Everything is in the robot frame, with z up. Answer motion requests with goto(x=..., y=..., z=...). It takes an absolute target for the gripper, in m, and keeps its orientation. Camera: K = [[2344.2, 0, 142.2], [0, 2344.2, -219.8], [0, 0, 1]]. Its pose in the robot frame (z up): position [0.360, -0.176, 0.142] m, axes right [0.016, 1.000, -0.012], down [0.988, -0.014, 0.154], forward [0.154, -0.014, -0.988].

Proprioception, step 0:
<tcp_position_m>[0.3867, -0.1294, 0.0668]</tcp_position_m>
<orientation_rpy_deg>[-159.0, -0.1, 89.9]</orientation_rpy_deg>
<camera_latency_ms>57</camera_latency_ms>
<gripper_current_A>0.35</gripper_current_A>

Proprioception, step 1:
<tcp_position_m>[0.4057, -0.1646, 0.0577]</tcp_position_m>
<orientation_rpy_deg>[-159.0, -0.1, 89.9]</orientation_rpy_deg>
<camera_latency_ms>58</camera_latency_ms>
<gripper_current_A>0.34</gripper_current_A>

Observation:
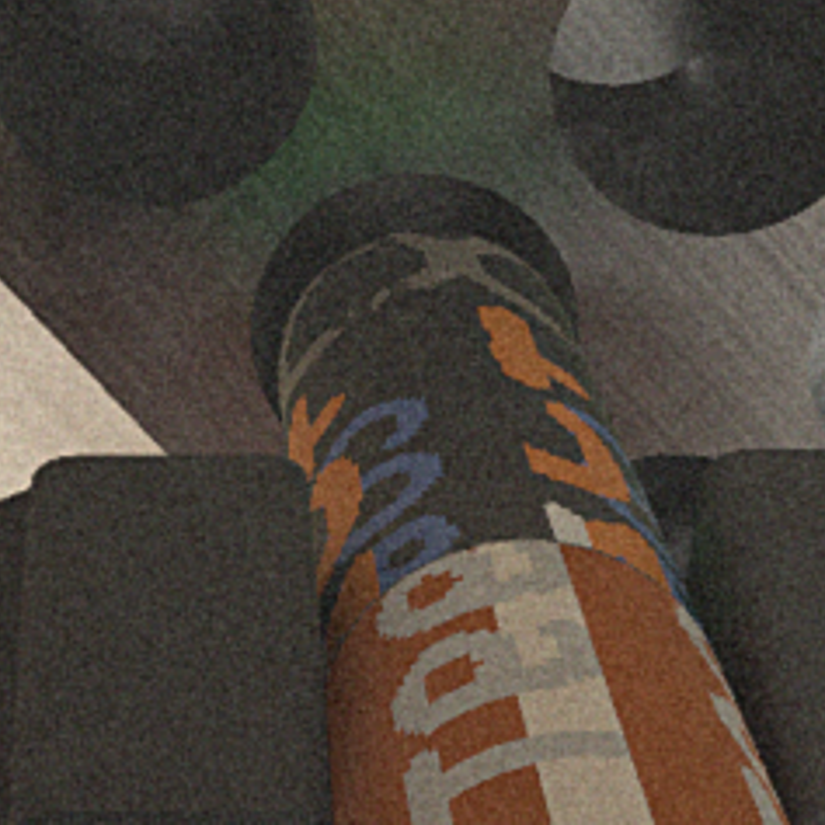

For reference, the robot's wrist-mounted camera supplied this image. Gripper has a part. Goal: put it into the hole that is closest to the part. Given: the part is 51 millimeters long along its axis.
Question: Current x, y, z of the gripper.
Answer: [0.4057, -0.1646, 0.0577]
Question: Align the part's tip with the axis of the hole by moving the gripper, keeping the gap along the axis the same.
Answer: goto(x=0.4060, y=-0.1646, z=0.0577)
